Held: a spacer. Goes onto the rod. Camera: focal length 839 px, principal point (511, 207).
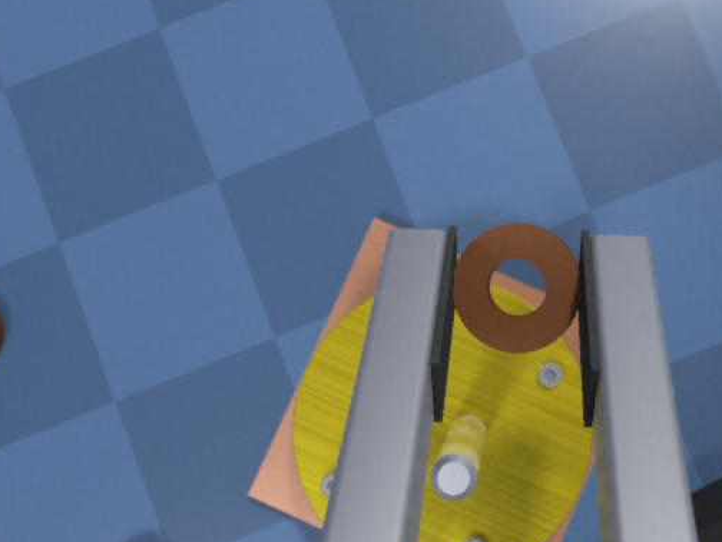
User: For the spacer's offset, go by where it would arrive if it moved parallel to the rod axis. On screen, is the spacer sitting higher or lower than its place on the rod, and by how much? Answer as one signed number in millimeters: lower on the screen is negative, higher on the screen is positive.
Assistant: +38.0 mm

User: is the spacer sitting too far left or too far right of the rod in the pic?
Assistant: too far right

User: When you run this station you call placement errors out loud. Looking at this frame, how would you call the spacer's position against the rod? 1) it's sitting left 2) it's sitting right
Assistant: 2

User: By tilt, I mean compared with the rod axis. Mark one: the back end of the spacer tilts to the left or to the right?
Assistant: left

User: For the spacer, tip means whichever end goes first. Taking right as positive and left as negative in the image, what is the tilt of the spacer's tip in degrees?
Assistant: 6°

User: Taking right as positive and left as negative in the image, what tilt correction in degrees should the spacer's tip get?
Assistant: -6°

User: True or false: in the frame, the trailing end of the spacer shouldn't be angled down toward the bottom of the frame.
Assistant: True
